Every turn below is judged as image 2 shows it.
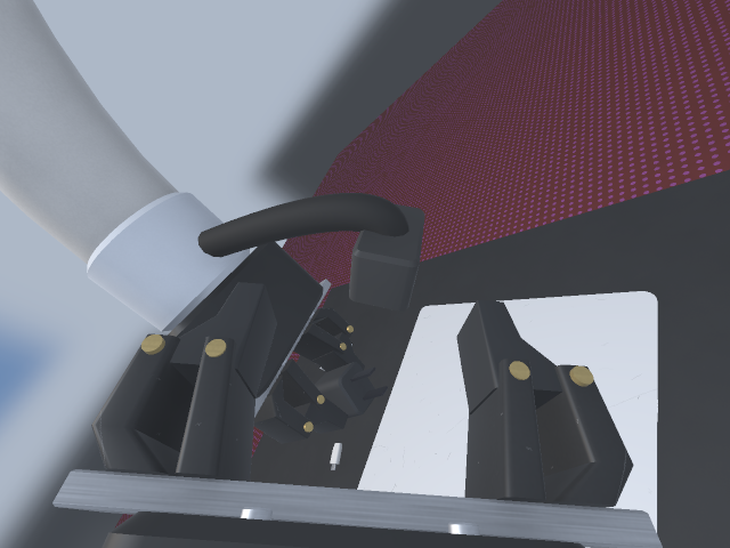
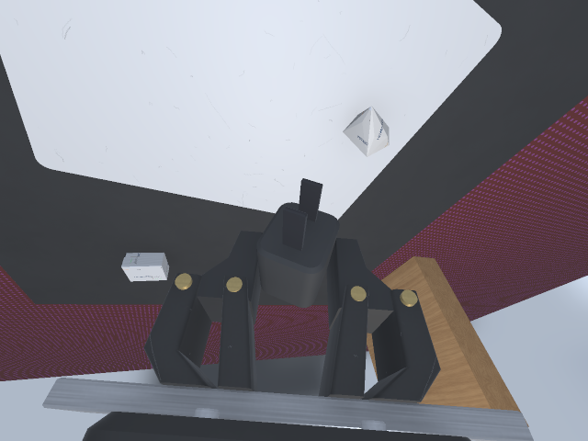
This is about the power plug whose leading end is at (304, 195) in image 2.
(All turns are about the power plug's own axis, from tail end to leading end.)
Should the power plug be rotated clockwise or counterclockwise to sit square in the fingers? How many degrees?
Counterclockwise, 20 degrees

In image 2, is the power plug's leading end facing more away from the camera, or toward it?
Toward
